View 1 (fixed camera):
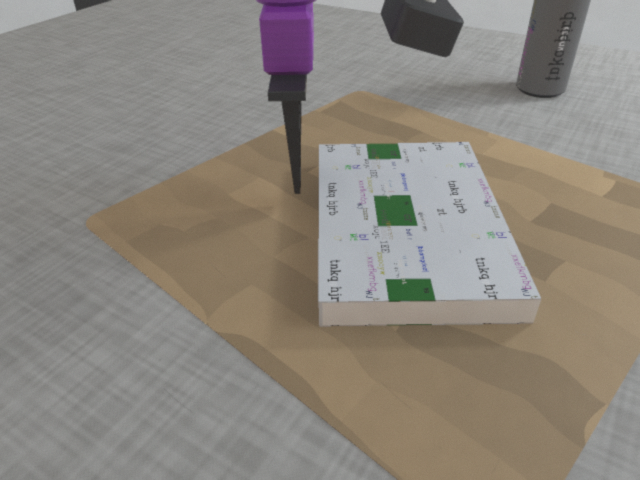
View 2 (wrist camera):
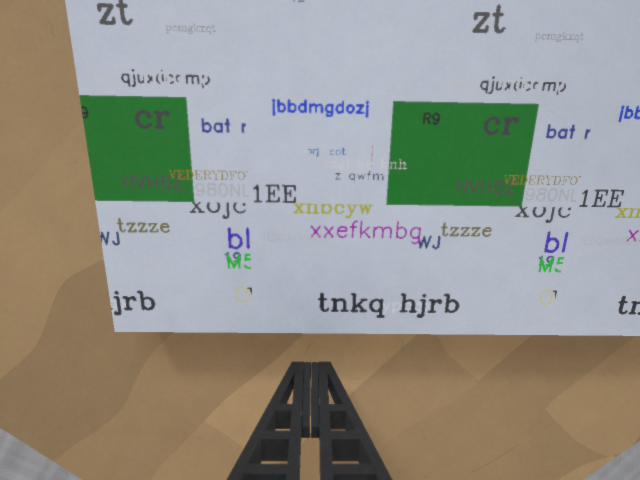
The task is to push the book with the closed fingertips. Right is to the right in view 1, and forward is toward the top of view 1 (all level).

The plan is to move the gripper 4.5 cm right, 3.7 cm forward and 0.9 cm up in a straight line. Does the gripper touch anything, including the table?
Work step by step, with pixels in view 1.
Path of the gripper's tip: (297, 189) to (353, 155)
Height above the table: 1.4 cm to 2.3 cm
After 1.9 cm, a finger hits the book at (319, 177).
Answer: Yes.
